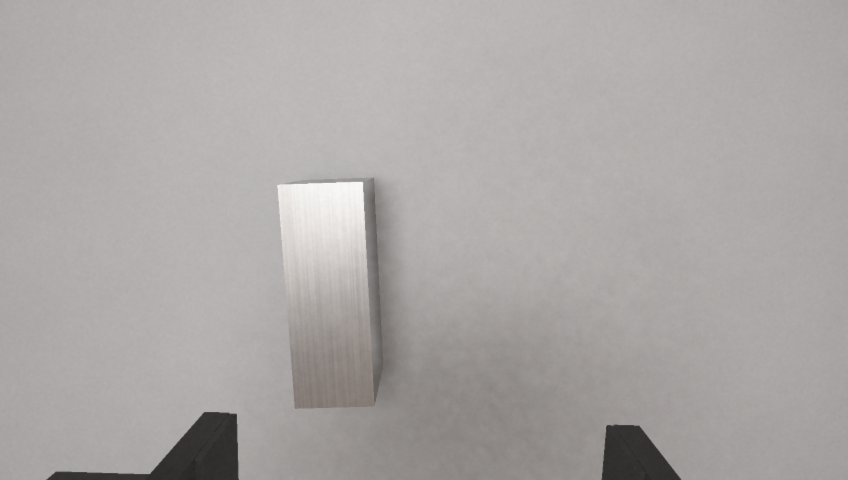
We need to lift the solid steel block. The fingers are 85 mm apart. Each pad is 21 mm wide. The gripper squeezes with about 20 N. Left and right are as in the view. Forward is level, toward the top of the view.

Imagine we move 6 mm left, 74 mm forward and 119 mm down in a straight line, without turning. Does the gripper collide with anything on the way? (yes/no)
yes
